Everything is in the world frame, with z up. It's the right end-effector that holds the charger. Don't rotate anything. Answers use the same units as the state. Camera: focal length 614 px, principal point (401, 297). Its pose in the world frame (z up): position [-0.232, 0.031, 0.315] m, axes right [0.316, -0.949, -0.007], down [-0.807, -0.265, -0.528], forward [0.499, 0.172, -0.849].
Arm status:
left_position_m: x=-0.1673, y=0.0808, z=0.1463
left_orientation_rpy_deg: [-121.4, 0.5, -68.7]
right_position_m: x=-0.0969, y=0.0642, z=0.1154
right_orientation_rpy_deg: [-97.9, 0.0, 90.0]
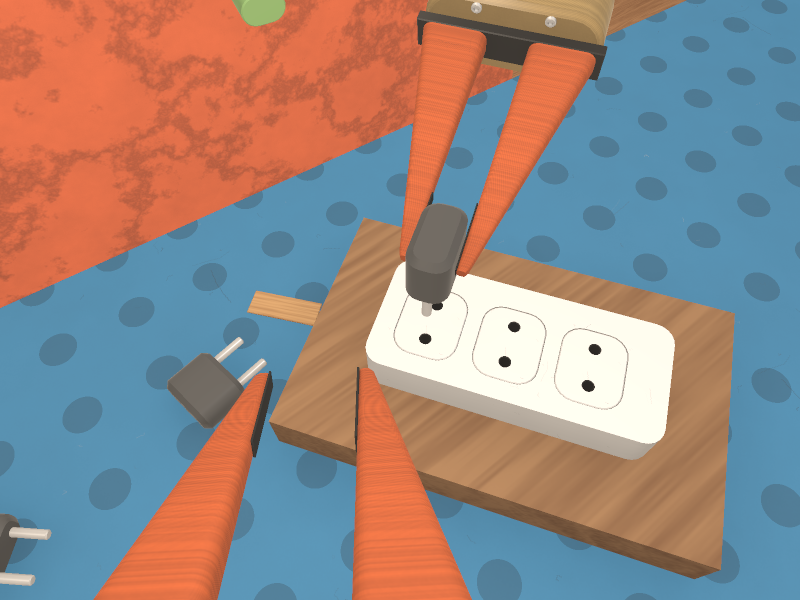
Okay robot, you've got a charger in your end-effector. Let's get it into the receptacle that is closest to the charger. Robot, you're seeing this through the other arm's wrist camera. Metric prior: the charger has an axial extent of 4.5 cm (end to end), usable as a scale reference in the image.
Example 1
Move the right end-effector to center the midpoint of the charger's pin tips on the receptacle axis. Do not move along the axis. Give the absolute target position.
x=-0.0969, y=0.0642, z=0.1154
